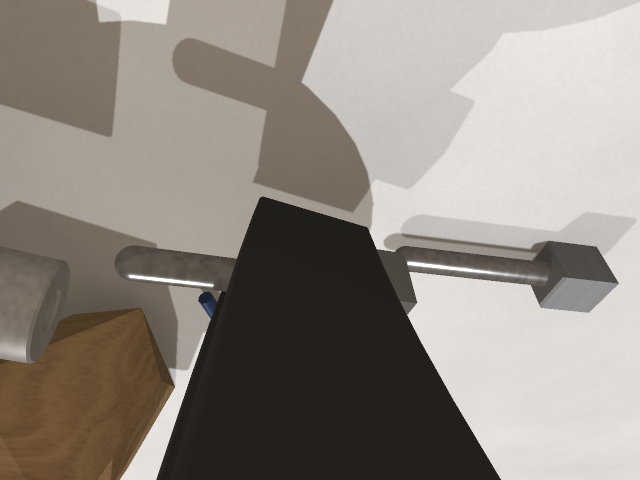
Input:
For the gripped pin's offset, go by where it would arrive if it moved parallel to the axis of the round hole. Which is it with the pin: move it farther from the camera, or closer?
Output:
Move it farther from the camera, 7 mm.
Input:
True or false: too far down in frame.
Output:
False
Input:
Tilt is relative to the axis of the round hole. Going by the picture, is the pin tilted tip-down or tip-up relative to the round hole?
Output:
tip-down
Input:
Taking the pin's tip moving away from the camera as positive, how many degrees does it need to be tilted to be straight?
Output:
-2°
